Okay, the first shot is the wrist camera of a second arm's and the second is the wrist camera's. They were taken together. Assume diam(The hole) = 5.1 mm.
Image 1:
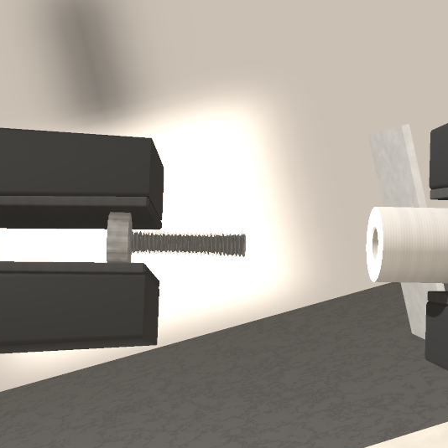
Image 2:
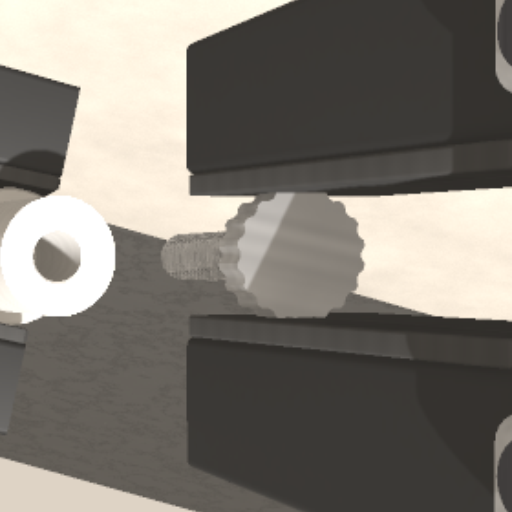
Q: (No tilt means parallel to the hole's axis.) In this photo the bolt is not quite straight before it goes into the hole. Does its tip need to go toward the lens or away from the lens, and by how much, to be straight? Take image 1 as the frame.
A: Toward the lens, 3.9°
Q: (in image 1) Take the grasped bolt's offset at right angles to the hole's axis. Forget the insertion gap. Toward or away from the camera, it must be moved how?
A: Toward the camera
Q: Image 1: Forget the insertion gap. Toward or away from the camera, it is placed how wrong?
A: Too far away from the camera
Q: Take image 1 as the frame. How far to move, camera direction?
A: 3.1 mm toward the camera.
